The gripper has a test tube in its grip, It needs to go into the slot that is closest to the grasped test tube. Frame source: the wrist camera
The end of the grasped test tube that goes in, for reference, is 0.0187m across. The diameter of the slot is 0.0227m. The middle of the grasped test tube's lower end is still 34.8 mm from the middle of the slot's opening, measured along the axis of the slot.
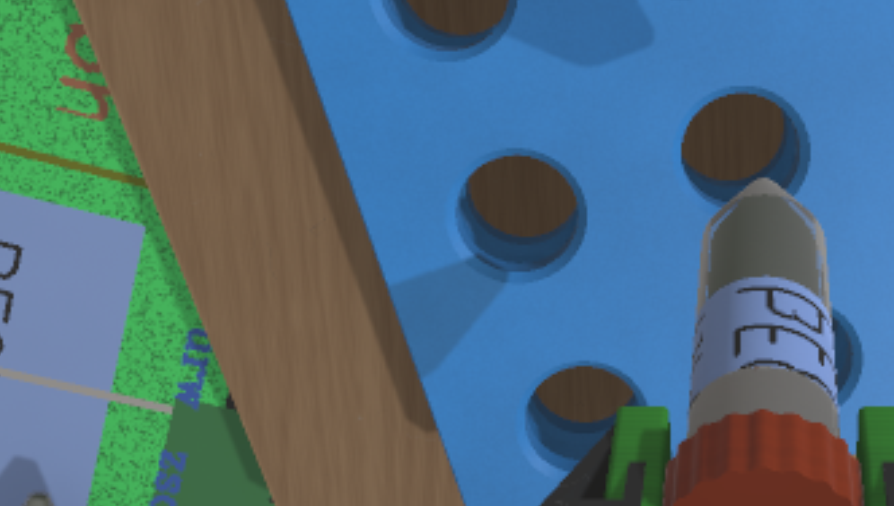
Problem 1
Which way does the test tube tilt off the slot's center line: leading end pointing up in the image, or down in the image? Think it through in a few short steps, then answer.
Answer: Leading end at (763, 190)
50 mm back along its center line: (763, 388)
If it were straight, that would be at (809, 285)
The difference has a component of 108.3 px down in the image
At about 7.45 px/mm, that's 108.3 / 7.45 = 14.5 mm
Its back end leans asin(14.5 / 50) = 17° that way, so its leading end points up in the image
So: up
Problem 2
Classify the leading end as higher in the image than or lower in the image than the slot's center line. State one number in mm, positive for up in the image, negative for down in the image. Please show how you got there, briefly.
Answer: Leading end at (763, 190), slot at (741, 154)
Gap along the axis ≈ 34.8 mm
Pushed straight in, it lands at (742, 146)
Its miss has a component of 8.0 px up in the image
Scale that way ≈ 5.24 px/mm
Offset = 8.0 / 5.24 = 1.5 mm
So: 1.5
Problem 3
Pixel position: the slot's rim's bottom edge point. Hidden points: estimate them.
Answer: (742, 212)
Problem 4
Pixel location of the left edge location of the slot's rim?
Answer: (681, 155)
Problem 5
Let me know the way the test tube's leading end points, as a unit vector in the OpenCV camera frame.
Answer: [0.00, -0.52, 0.85]
